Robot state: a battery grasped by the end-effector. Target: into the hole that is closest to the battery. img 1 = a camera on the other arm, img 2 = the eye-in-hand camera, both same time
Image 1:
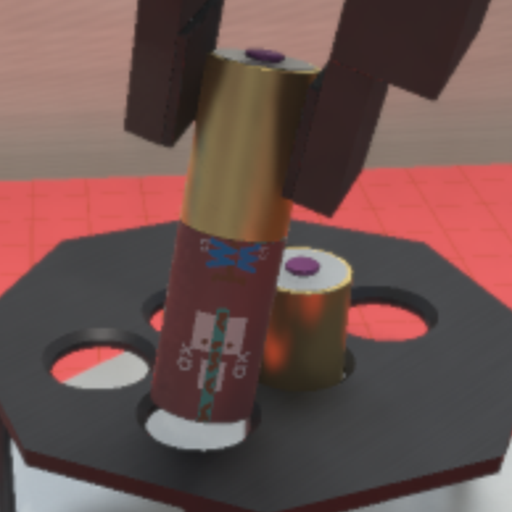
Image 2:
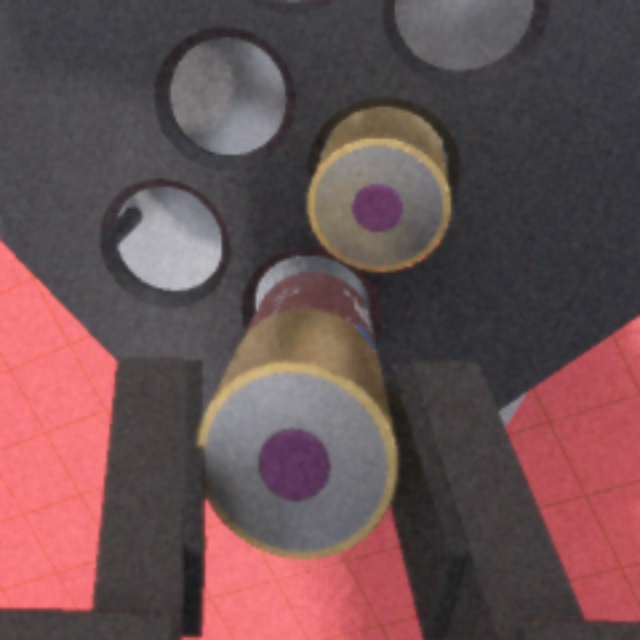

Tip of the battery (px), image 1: [200, 403]
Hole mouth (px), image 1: [198, 412]
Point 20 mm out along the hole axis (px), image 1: [200, 329]
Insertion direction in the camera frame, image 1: [0.02, 0.85, 0.53]
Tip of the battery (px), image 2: [313, 327]
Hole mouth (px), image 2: [310, 314]
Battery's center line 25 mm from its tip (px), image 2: [308, 360]
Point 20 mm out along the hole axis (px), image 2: [297, 362]
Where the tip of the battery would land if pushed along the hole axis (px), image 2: [314, 320]
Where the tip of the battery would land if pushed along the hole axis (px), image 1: [200, 416]

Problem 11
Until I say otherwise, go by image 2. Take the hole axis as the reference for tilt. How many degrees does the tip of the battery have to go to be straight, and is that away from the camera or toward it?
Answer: 13°, toward the camera

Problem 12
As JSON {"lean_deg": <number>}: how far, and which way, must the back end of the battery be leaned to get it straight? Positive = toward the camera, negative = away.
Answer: {"lean_deg": -13}

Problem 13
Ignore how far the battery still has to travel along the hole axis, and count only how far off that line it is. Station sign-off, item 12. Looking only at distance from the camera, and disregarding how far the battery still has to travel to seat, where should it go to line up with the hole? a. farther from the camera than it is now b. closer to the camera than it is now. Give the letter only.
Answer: b

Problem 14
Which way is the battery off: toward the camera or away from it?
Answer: Away from the camera, 0.9 mm.

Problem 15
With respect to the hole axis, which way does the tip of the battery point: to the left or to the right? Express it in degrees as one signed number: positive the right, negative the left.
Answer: -1

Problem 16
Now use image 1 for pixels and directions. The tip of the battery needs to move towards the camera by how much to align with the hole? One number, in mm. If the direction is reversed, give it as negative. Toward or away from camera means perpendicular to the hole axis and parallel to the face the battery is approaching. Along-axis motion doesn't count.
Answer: -1.4

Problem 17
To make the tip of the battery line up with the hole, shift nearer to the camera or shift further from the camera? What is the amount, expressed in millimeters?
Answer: Further, 1.4 mm

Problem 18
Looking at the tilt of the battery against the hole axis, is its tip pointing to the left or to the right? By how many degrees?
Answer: Left, 8 deg
